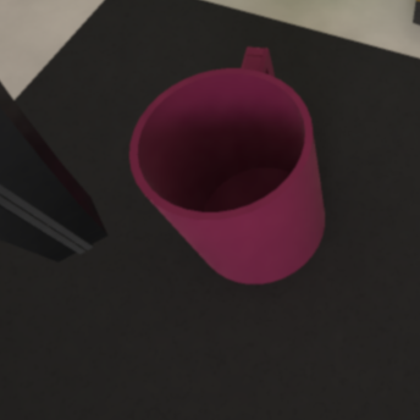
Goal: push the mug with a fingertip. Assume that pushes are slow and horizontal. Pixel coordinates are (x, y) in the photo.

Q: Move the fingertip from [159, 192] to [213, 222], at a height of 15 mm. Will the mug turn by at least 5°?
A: Yes.
